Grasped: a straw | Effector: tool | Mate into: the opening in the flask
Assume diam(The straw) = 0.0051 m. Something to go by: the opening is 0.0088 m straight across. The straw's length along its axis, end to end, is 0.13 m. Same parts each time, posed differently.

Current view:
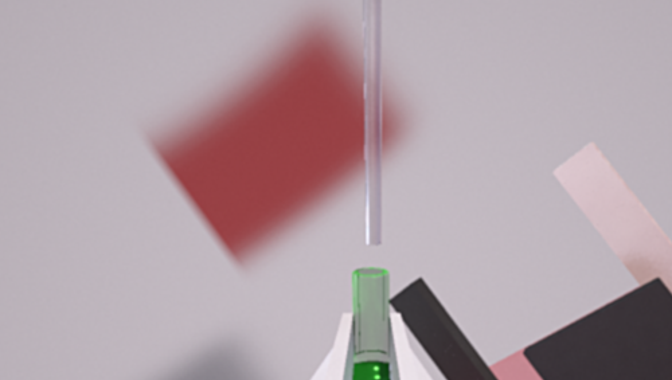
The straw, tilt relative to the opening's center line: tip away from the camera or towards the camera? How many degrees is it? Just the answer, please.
towards, 0.2 degrees
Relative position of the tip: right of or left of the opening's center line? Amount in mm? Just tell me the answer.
right, 1 mm
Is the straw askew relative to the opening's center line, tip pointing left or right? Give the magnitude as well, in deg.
left, 0.3 degrees

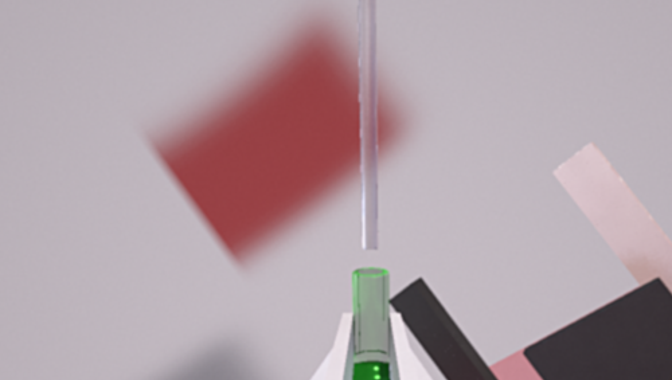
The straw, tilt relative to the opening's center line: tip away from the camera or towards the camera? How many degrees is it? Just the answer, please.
0.0 degrees
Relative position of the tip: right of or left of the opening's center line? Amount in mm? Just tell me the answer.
0 mm
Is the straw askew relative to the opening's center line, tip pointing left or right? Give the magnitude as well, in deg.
0.0 degrees

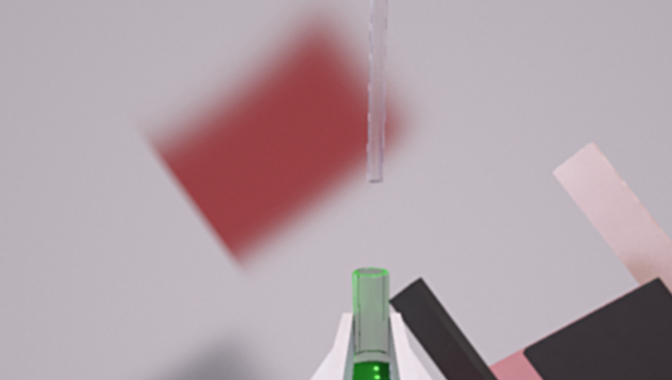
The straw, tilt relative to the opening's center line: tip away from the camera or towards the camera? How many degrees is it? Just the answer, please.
towards, 13.8 degrees
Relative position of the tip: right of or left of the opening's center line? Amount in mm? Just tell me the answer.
right, 2 mm
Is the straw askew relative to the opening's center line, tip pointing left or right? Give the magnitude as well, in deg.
left, 2.0 degrees

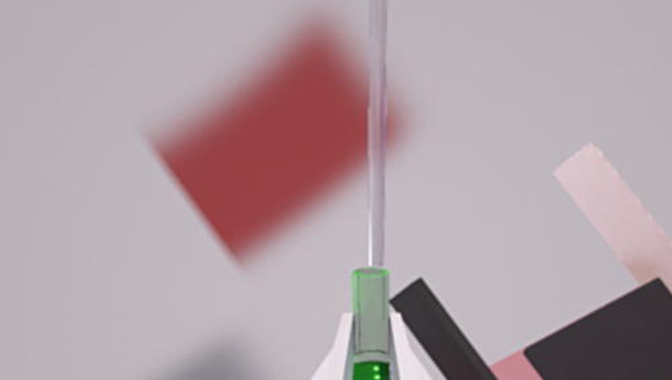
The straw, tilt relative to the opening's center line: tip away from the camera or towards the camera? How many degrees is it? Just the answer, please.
towards, 3.6 degrees
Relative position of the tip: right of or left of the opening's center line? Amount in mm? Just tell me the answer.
right, 2 mm
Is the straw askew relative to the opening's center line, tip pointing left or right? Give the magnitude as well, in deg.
left, 1.0 degrees

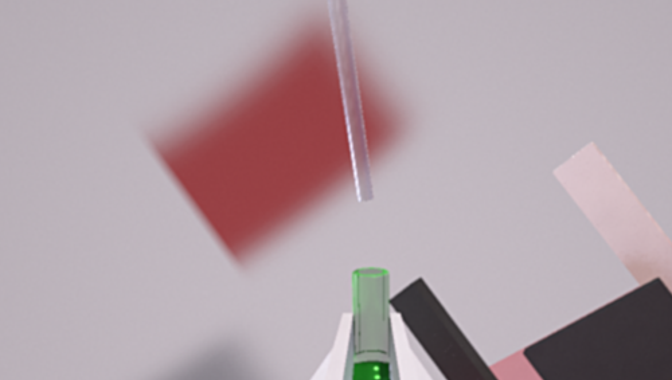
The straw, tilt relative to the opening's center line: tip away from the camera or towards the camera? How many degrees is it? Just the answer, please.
away, 3.4 degrees
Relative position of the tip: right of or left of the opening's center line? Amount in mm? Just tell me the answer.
left, 1 mm
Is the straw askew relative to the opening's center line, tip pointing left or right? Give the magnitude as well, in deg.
right, 7.4 degrees

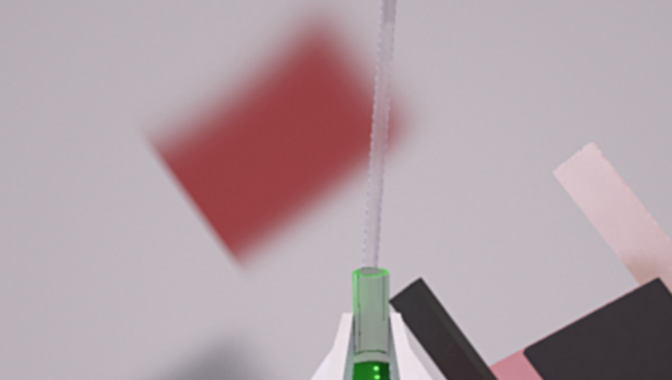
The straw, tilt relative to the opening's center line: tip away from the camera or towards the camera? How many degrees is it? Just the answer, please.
towards, 20.5 degrees
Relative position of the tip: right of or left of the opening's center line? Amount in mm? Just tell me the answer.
0 mm
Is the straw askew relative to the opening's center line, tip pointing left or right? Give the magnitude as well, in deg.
left, 4.8 degrees

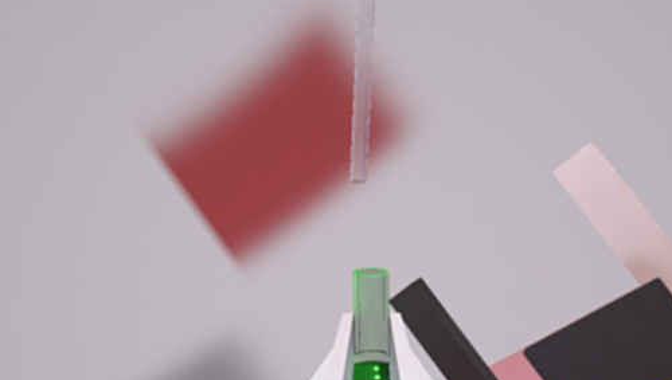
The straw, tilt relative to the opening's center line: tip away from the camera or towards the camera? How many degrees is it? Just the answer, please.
towards, 14.4 degrees
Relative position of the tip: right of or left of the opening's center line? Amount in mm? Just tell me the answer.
left, 3 mm
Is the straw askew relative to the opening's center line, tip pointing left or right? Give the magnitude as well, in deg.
left, 3.6 degrees

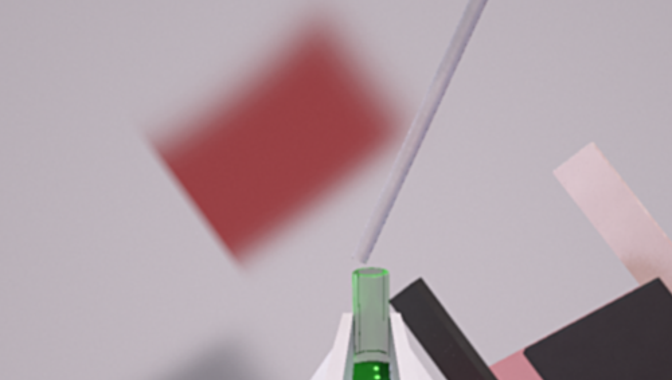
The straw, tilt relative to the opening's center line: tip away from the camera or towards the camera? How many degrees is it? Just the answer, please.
towards, 6.8 degrees
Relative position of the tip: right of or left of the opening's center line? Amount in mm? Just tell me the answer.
left, 4 mm
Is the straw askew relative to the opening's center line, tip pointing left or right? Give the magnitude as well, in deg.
left, 25.7 degrees
